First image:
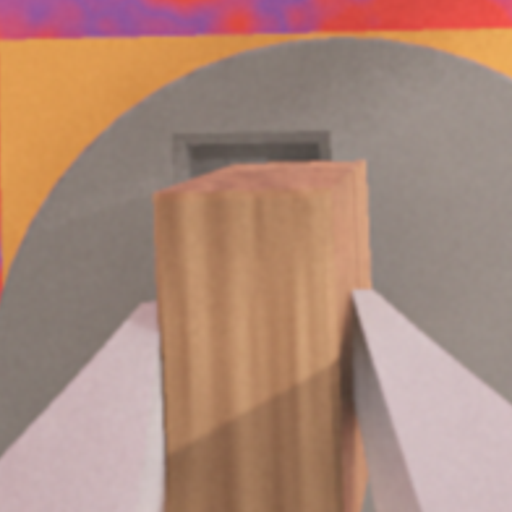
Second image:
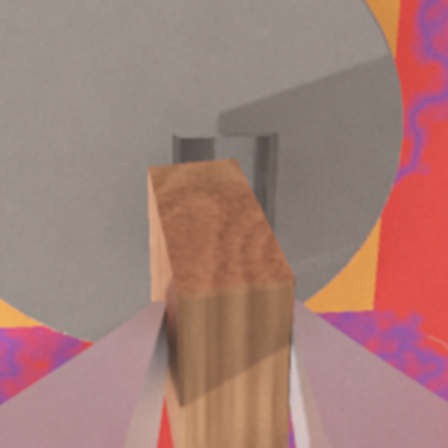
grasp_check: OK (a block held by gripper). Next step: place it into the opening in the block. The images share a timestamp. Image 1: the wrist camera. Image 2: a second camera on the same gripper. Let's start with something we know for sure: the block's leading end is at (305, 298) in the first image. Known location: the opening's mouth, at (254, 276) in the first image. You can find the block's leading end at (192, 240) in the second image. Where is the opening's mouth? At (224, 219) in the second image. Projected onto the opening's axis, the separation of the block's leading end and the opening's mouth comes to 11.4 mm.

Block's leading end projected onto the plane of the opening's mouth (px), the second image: (190, 216)

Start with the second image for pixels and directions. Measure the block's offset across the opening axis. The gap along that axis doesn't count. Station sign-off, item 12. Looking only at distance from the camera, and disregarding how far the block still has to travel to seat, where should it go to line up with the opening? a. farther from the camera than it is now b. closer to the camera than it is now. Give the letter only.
a

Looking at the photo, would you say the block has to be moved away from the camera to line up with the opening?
Yes

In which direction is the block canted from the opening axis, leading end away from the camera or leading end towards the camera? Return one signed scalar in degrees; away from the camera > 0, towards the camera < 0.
-2

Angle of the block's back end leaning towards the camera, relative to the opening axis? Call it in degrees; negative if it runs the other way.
-2
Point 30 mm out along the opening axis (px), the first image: (239, 319)
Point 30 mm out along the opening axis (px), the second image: (237, 290)
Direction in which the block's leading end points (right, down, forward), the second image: [-0.21, -0.29, 0.93]
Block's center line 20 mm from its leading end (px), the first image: (285, 326)
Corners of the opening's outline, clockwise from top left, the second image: (180, 141), (270, 139), (264, 291), (180, 295)
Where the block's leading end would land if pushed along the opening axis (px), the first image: (306, 283)

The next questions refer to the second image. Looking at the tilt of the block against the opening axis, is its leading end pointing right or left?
Left

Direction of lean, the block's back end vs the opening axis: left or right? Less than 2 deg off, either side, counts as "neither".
Right

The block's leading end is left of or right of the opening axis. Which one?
Left

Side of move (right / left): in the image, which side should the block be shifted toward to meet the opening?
Right
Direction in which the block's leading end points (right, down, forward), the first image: [0.14, 0.03, 0.99]
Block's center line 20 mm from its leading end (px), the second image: (208, 292)

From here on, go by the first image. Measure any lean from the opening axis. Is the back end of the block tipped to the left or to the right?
left

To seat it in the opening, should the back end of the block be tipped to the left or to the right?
right
